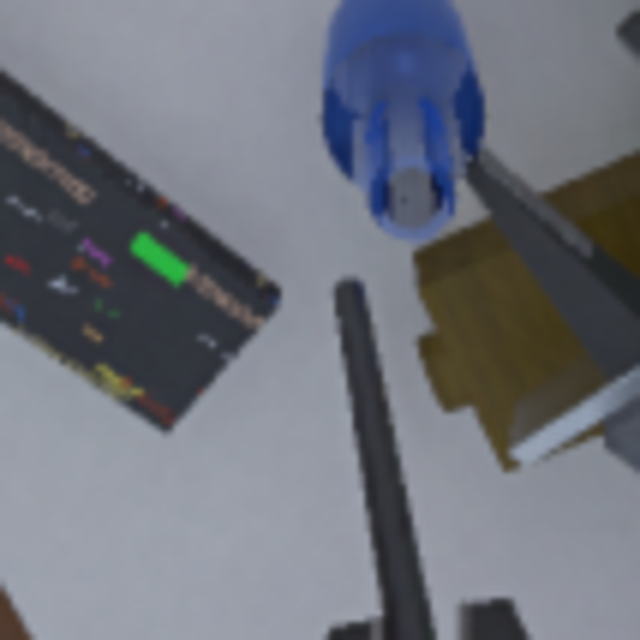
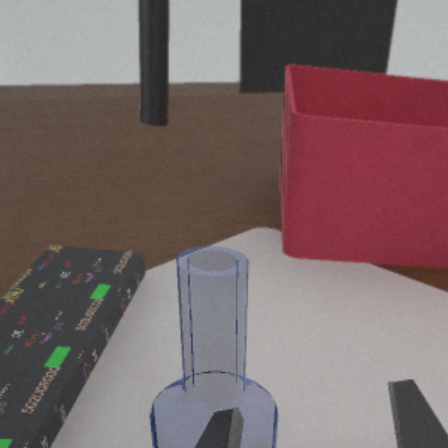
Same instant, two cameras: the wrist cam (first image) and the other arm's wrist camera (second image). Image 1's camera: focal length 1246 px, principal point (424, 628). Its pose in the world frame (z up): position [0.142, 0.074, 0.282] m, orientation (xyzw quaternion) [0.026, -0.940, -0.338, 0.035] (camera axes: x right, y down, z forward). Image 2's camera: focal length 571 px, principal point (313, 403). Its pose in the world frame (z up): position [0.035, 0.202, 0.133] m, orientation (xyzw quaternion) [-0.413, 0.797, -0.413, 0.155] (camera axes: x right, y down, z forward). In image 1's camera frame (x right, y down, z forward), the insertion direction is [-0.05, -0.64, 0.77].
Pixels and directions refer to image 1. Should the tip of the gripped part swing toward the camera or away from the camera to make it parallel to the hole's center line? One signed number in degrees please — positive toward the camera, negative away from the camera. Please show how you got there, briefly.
Tip at (349, 292)
50 mm back along its center line: (378, 458)
If it were straight, that would be at (349, 475)
The difference has a component of 14.6 px toward the camera
At about 7.24 px/mm, that's 14.6 / 7.24 = 2.0 mm
Its rear end leans asin(2.0 / 50) = 2° that way, so its tip points away from the camera
Answer: 2
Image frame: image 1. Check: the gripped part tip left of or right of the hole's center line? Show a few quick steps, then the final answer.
Tip at (349, 292), hole at (412, 199)
Gap along the axis ≈ 23.5 mm
Pushed straight in, it lands at (349, 231)
Its miss has a component of 64.9 px left
Scale that way ≈ 6.15 px/mm
Offset = 64.9 / 6.15 = 10.6 mm
Answer: Left
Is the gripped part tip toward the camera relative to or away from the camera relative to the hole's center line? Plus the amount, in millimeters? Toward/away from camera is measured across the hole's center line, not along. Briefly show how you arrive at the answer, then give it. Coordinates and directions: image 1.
Image 1: tip at (349, 292), hole at (412, 199)
Image 2: tip at (154, 122), hole at (212, 260)
Let g be the gap along the axis, d the offset away from image 1's camera, and s the offset to the right in image 1
s ≈ -10.5 mm
In image 1 it looks 12.1 mm out along the axis: 0.36 g + 0.93 d + 0.07 s = 12.1
In image 2 it looks 23.8 mm out along the axis: 0.91 g - 0.24 d - 0.34 s = 23.8
Solving: g = 23.5 mm, d = 4.7 mm
Answer: Away, 4.7 mm
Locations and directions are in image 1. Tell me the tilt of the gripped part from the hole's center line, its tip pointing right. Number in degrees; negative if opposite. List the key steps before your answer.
Tip at (349, 292)
50 mm back along its center line: (378, 458)
If it were straight, that would be at (349, 475)
The difference has a component of 30.1 px right
At about 8.48 px/mm, that's 30.1 / 8.48 = 3.5 mm
Its rear end leans asin(3.5 / 50) = 4° that way, so its tip points left
Answer: -4
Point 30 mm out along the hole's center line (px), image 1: (420, 277)
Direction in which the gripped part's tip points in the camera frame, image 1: [-0.12, -0.60, 0.79]
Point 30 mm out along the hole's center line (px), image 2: (210, 92)
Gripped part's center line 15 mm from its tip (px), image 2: (154, 23)
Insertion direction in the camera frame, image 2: [-0.09, 0.79, 0.61]
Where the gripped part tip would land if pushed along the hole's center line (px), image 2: (163, 246)
